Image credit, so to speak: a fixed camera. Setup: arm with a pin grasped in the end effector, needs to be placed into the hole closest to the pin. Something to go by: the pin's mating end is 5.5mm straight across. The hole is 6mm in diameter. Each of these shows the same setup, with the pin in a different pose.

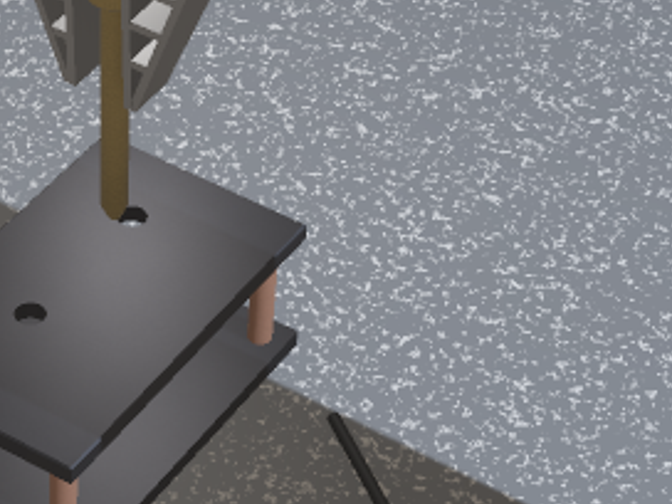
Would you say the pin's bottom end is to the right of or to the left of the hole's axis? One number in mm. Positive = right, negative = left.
-3

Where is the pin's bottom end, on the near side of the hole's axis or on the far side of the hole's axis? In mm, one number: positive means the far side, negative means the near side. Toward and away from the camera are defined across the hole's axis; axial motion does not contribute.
0
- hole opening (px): [132, 216]
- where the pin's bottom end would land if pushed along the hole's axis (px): [114, 216]

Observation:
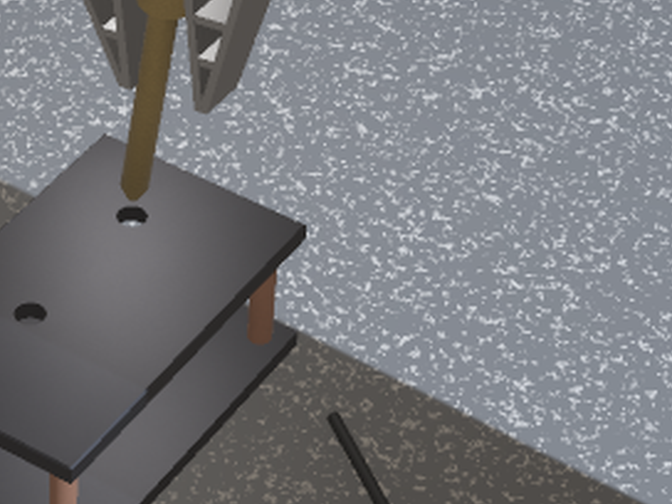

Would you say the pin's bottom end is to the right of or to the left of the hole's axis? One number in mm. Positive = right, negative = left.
0

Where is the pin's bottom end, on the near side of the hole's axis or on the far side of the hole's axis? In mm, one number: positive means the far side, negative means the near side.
0
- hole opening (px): [132, 216]
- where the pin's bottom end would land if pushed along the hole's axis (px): [132, 216]

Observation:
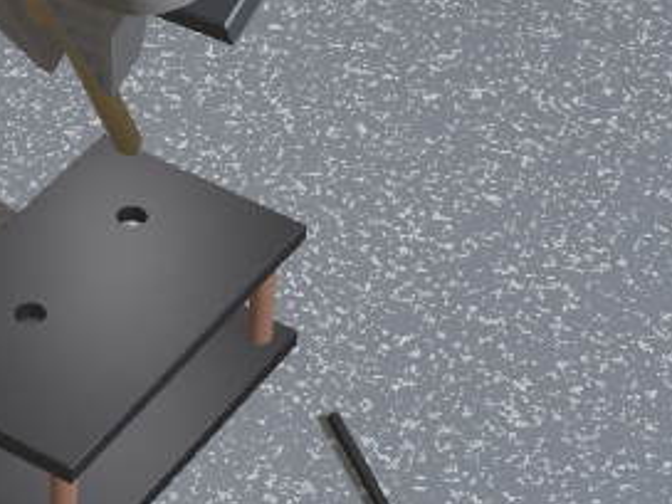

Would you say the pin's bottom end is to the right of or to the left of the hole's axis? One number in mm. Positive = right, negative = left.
0

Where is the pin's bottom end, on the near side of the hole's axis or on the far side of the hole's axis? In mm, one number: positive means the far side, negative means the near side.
7
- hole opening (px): [132, 216]
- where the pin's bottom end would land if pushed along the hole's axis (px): [131, 193]

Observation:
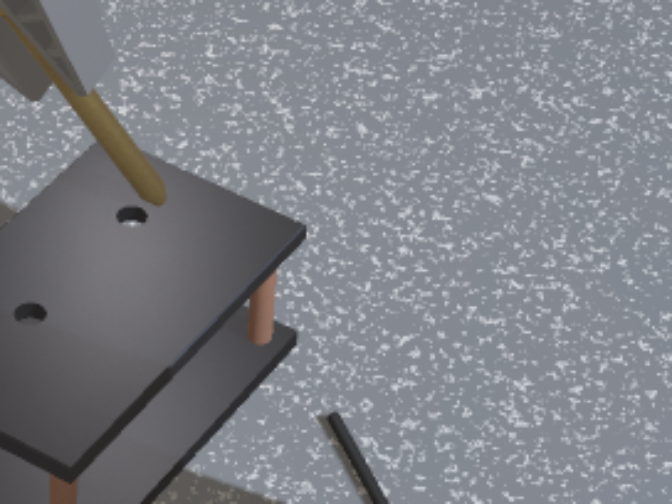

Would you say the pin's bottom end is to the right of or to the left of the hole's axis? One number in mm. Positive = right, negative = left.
5

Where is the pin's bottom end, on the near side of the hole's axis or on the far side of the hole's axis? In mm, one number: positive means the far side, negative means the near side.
3
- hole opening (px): [132, 216]
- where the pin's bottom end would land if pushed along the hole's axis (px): [161, 206]

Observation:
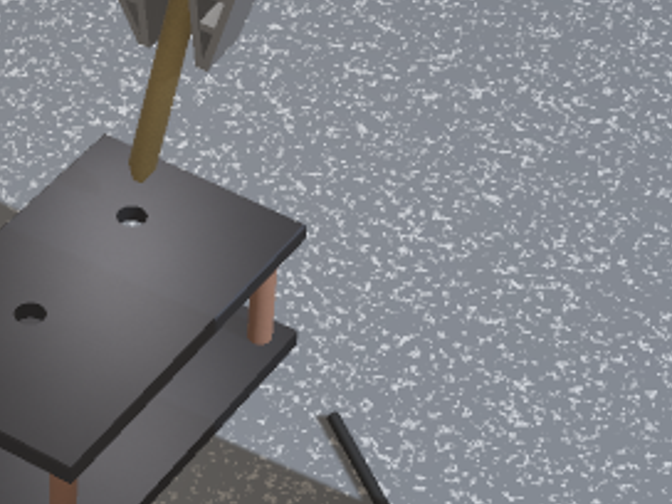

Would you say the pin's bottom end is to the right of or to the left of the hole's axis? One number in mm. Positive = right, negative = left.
1

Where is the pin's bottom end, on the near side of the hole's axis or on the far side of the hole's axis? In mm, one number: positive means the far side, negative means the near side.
2
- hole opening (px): [132, 216]
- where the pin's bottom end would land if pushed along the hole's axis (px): [137, 210]

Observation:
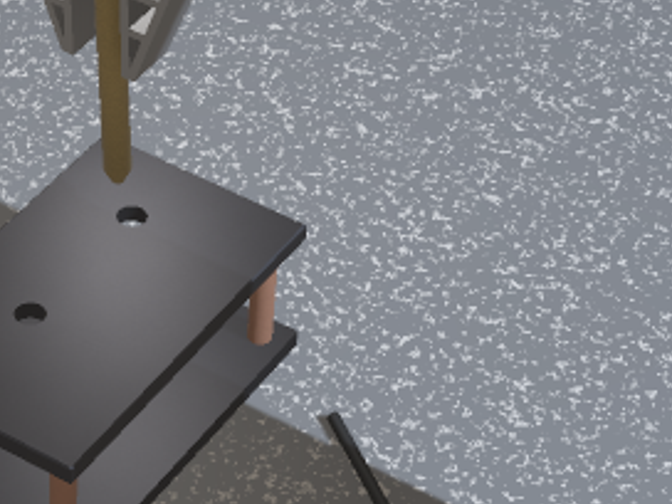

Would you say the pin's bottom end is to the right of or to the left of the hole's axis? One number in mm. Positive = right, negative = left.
-3

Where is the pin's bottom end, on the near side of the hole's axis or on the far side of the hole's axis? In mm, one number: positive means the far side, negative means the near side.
1
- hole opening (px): [132, 216]
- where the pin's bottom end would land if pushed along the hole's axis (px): [117, 213]
